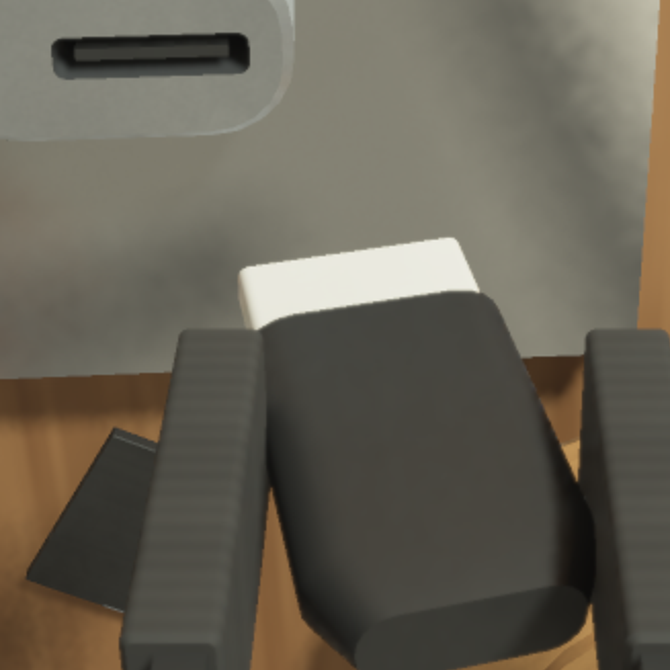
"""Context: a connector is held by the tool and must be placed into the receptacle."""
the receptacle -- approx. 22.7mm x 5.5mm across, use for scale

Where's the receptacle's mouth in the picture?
(151, 56)
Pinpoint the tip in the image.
(349, 271)
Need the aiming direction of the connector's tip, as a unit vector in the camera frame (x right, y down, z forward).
[-0.24, -0.43, 0.87]
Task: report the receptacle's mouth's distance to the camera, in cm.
20.2 cm
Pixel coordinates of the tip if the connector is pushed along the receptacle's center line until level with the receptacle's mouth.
(341, 81)
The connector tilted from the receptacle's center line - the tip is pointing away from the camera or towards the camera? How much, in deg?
Away, 1°
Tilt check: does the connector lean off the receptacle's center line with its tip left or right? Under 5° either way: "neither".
Left
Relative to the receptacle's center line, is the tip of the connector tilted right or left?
Left
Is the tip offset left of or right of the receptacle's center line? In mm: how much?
Right, 22 mm
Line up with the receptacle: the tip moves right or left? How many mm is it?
Left, 22 mm
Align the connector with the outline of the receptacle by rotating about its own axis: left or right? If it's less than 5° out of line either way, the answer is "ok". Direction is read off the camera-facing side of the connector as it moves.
ok
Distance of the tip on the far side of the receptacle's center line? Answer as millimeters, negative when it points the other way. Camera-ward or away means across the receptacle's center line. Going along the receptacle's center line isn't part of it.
2
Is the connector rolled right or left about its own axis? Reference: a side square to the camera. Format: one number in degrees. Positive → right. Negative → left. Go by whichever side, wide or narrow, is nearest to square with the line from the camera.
14
